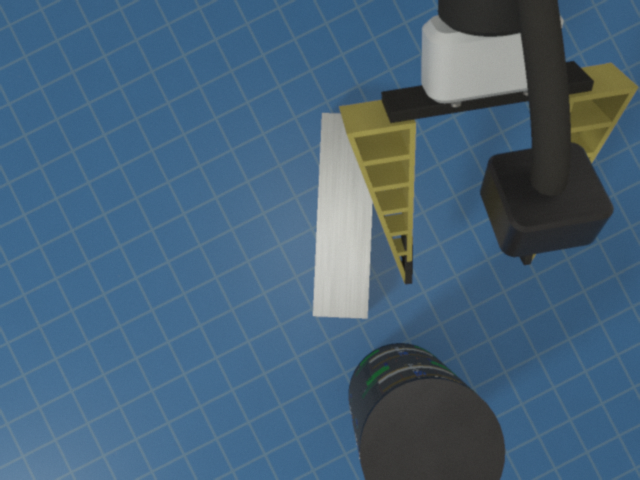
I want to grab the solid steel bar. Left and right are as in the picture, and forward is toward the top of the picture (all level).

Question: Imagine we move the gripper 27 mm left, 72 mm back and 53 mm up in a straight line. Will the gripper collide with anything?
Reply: Yes
